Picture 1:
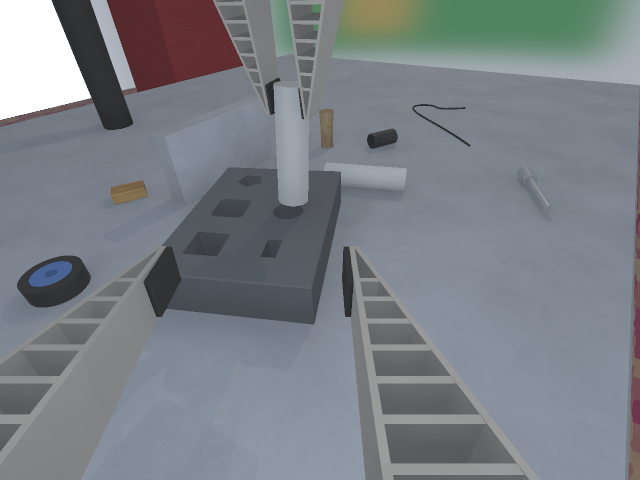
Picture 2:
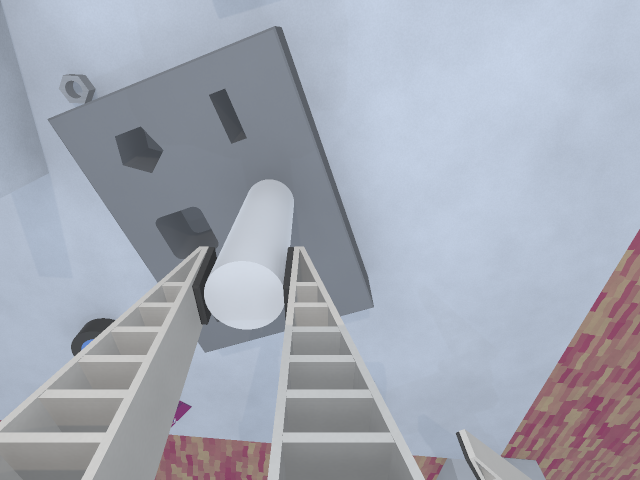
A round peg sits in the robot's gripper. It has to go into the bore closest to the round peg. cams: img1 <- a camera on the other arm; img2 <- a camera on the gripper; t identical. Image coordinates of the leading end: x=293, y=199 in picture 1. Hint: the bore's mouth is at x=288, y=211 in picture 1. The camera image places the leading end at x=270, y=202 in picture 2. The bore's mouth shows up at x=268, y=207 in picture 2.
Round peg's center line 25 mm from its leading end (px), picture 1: x=292, y=168
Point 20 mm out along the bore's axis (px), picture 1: x=285, y=188
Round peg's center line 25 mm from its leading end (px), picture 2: x=265, y=221
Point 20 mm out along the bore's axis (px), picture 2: x=263, y=225
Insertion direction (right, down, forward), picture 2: [0.00, -0.48, 0.88]
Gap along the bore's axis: 7.8 mm
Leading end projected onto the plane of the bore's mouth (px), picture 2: x=272, y=196
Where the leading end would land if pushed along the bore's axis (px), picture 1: x=294, y=207
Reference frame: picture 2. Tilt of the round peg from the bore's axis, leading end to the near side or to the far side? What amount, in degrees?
5° to the far side
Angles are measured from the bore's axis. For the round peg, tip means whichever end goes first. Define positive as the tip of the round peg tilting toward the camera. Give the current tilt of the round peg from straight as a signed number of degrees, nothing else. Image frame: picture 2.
-5
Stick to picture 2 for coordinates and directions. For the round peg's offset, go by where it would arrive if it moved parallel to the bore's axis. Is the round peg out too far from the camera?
No
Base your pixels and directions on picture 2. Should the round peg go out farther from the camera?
Yes
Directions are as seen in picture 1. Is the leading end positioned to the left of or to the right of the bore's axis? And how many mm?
5.1 mm right
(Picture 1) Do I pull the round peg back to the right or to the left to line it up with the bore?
left
